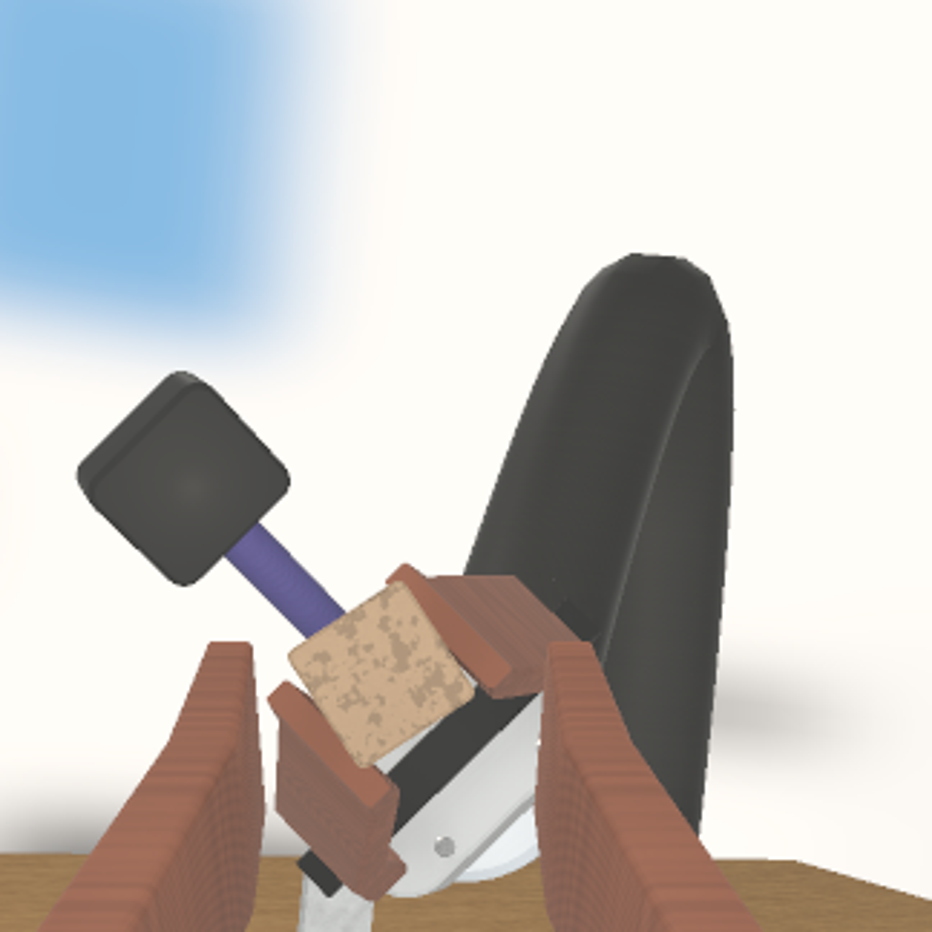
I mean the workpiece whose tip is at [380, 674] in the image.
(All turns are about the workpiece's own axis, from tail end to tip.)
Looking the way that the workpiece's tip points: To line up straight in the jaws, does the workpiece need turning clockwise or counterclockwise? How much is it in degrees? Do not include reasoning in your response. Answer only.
11 deg clockwise
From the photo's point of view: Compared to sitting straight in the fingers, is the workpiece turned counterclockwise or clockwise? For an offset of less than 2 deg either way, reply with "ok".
clockwise
